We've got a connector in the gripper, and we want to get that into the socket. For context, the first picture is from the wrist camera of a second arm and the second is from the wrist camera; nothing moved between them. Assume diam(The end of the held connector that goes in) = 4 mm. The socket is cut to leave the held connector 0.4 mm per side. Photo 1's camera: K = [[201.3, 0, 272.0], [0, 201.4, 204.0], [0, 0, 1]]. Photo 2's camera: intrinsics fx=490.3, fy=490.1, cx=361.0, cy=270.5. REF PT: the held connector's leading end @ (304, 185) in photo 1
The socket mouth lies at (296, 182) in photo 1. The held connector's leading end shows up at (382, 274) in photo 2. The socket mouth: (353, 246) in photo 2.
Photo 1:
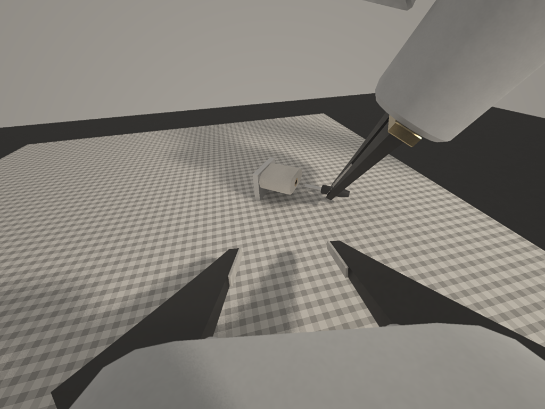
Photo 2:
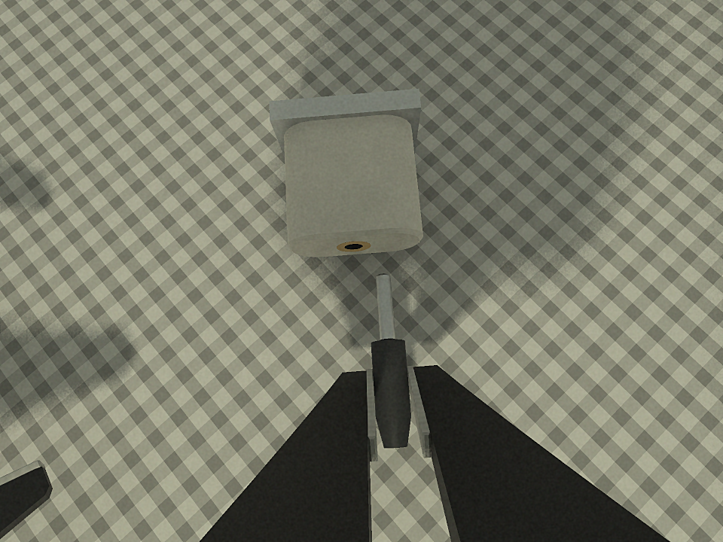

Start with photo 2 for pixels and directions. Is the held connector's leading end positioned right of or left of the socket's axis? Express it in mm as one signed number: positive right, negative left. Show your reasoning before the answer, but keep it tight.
Tip at (382, 274), socket at (353, 246)
Gap along the axis ≈ 6.4 mm
Pushed straight in, it lands at (381, 252)
Its miss has a component of 26.8 px right
Scale that way ≈ 3.79 px/mm
Offset = 26.8 / 3.79 = 7.1 mm
So: +7.1

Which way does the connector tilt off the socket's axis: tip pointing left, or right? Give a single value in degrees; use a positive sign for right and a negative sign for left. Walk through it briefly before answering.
Tip at (382, 274)
30 mm back along its center line: (391, 390)
If it were straight, that would be at (392, 390)
The difference has a component of 1.3 px left
At about 4.0 px/mm, that's 1.3 / 4.0 = 0.3 mm
Its back end leans asin(0.3 / 30) = 1° that way, so its tip points right
So: +1

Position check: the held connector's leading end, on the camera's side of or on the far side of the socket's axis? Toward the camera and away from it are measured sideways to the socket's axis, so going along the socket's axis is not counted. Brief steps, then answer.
Photo 2: tip at (382, 274), socket at (353, 246)
Photo 1: tip at (304, 185), socket at (296, 182)
Let g be the gap along the axis, d the offset away from photo 2's camera, and s the offset to the right in photo 2
s ≈ 7.1 mm
In photo 2 it looks 8.0 mm out along the axis: 0.95 g + 0.3 d - 0.01 s = 8.0
In photo 1 it looks 1.7 mm across the axis (down is positive): 0.83 d - 0.56 s = 1.7
Solving: g = 6.3 mm, d = 6.8 mm
So: far side
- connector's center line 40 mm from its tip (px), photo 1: (345, 193)
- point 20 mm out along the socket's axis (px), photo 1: (316, 186)
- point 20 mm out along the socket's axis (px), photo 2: (359, 323)
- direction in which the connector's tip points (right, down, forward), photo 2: [-0.06, -0.96, 0.29]
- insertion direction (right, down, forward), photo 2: [-0.07, -0.97, 0.25]
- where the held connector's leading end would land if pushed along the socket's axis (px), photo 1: (298, 184)

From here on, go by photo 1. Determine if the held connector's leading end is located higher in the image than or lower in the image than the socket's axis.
lower

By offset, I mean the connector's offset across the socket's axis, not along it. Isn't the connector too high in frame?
No
